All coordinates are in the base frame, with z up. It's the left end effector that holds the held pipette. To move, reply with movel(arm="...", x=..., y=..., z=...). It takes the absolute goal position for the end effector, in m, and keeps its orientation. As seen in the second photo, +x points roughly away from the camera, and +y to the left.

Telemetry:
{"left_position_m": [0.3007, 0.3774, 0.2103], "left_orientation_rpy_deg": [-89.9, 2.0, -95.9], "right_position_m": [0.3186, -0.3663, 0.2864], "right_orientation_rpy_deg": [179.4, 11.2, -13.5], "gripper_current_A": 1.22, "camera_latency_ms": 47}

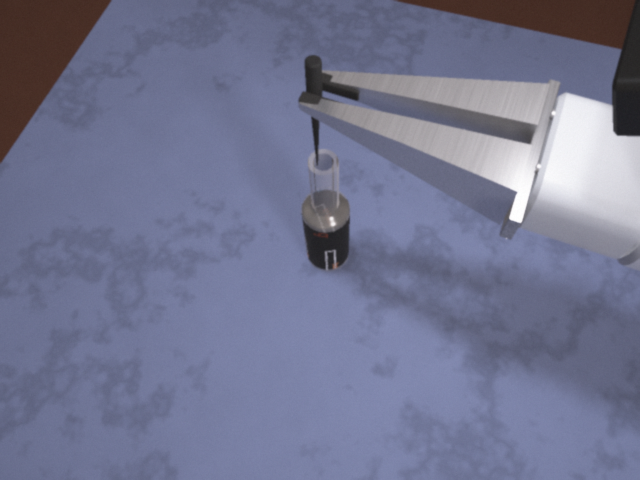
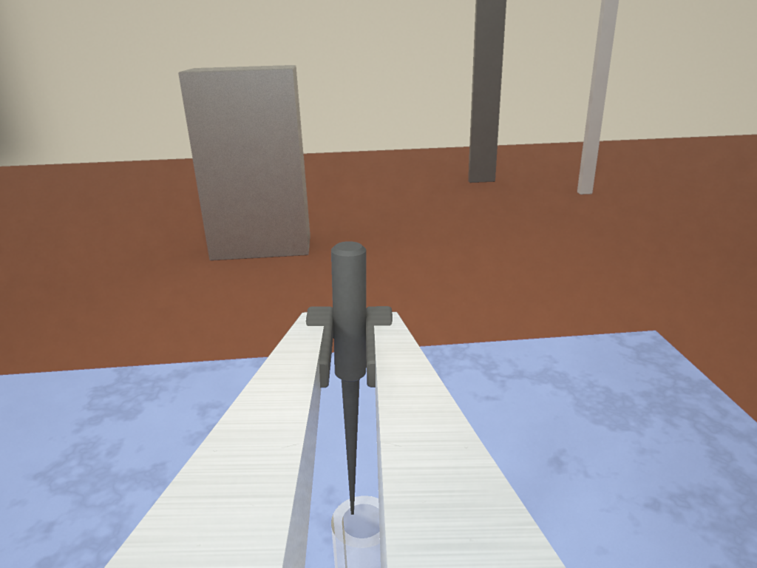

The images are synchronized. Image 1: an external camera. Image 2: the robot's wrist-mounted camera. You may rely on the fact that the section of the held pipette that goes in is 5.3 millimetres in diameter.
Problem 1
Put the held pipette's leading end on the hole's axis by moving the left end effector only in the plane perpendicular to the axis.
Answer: movel(arm="left", x=0.2976, y=0.3743, z=0.2103)
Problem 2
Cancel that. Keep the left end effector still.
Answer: movel(arm="left", x=0.3007, y=0.3774, z=0.2103)
